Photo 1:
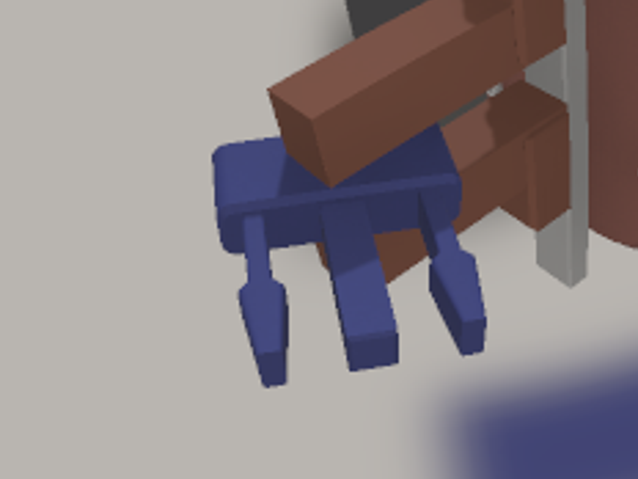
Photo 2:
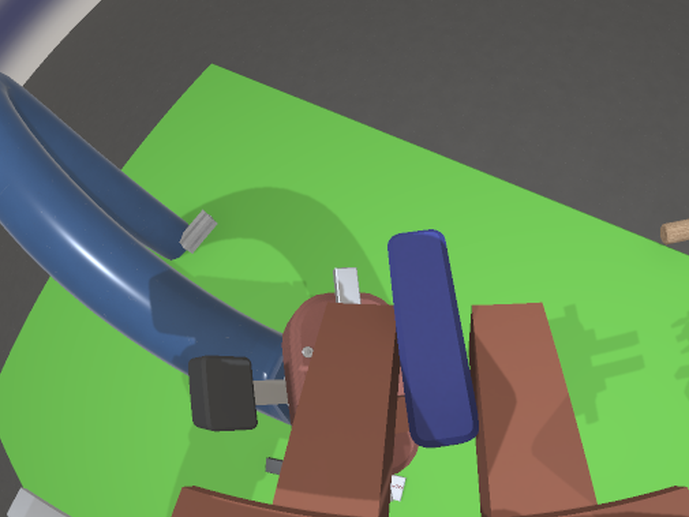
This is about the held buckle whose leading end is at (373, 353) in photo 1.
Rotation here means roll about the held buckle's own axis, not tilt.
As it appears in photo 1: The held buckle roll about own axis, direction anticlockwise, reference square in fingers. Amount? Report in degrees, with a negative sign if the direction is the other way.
-8

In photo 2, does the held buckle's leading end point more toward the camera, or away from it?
Away

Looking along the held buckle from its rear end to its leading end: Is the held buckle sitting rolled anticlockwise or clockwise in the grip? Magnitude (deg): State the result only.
Anticlockwise, 8°
